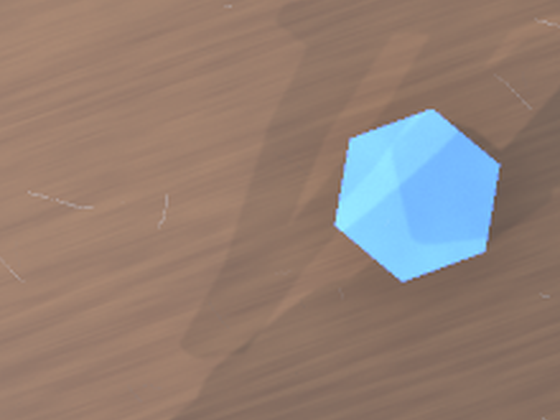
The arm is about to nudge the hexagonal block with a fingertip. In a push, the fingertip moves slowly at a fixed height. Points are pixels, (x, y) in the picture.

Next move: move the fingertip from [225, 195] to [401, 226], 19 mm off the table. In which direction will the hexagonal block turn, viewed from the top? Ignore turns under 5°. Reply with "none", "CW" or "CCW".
CCW
